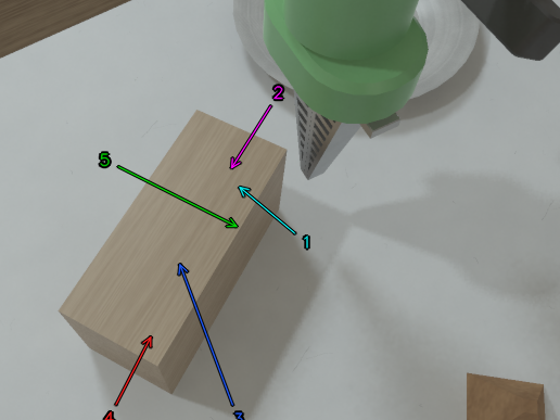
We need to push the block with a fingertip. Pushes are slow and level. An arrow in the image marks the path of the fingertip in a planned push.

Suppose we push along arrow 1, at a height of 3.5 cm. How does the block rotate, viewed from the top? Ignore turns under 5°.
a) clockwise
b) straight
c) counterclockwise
c
